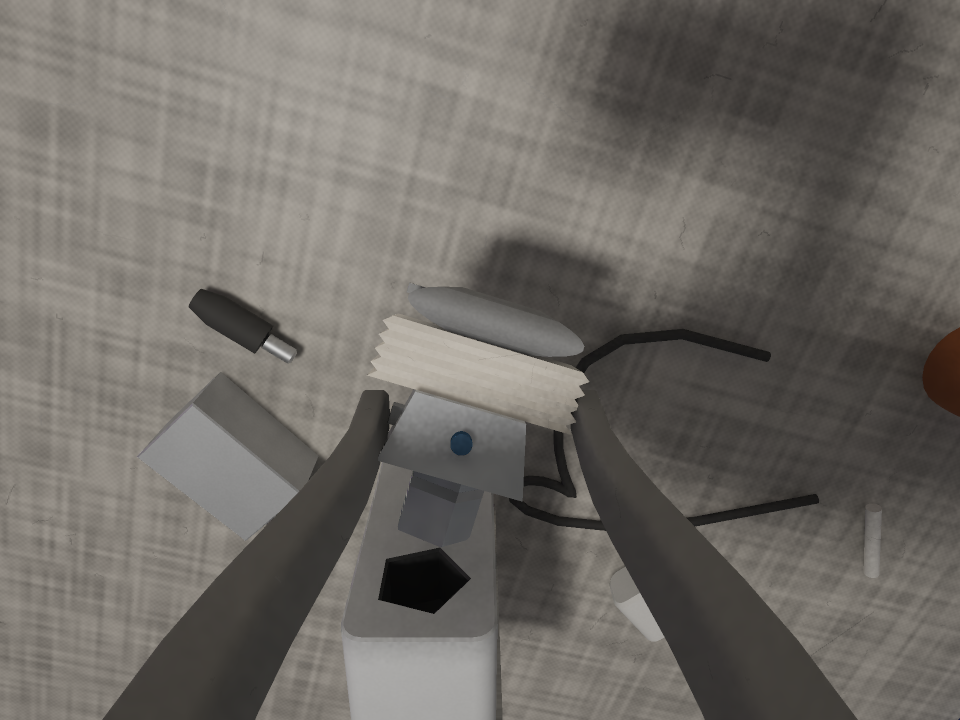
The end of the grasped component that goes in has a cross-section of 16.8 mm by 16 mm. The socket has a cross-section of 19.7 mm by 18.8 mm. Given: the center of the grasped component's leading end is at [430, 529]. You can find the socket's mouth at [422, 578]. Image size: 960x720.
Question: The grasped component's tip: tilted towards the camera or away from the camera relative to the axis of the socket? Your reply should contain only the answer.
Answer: towards
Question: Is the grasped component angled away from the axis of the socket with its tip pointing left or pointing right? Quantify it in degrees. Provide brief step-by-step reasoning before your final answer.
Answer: Tip at [430, 529]
50 mm back along its center line: [496, 310]
If it were straight, that would be at [421, 313]
The difference has a component of 79.6 px right
At about 4.99 px/mm, that's 79.6 / 4.99 = 16.0 mm
Its tail end leans asin(16.0 / 50) = 19° that way, so its tip points left
=> left, 19°
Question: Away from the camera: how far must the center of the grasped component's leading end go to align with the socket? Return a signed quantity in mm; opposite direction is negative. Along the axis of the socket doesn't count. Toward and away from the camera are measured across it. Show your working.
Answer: Tip at [430, 529], socket at [422, 578]
Gap along the axis ≈ 13.2 mm
Pushed straight in, it lands at [431, 577]
Its miss has a component of 0.6 px away from the camera
Scale that way ≈ 3.1 px/mm
Offset = 0.6 / 3.1 = 0.2 mm
=> -0.2
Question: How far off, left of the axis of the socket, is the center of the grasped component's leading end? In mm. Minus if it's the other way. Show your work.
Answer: Tip at [430, 529], socket at [422, 578]
Gap along the axis ≈ 13.2 mm
Pushed straight in, it lands at [431, 577]
Its miss has a component of 9.8 px right
Scale that way ≈ 4.43 px/mm
Offset = 9.8 / 4.43 = 2.2 mm
=> -2.2
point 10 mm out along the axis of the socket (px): [420, 542]
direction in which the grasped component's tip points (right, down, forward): [-0.29, 0.95, 0.09]
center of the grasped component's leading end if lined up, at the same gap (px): [419, 531]
